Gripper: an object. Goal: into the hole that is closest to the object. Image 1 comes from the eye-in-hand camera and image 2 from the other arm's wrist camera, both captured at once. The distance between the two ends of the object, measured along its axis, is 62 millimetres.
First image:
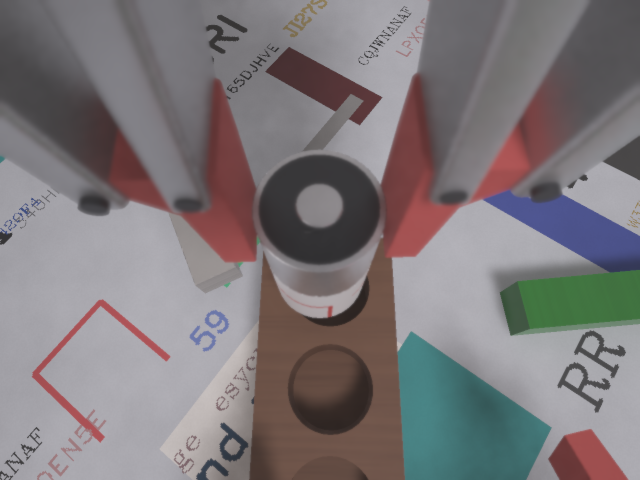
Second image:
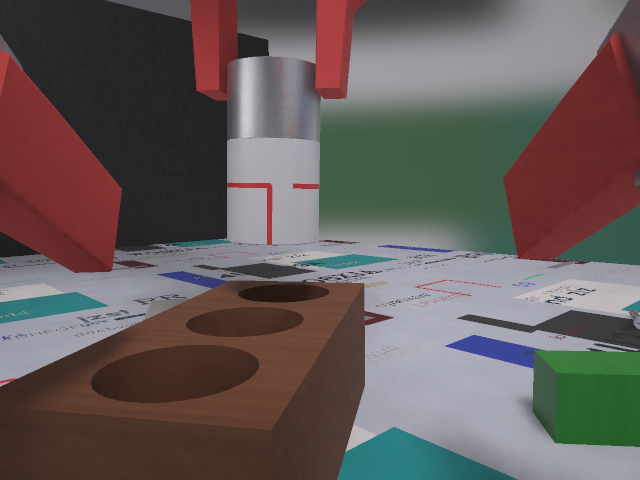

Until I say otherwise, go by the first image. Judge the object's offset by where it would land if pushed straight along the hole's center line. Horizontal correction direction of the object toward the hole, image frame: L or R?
R

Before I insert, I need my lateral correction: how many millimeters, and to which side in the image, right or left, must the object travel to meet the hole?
3.6 mm, right

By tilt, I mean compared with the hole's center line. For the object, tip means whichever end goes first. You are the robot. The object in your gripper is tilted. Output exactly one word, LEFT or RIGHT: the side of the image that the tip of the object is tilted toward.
LEFT

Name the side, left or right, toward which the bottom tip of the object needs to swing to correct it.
right
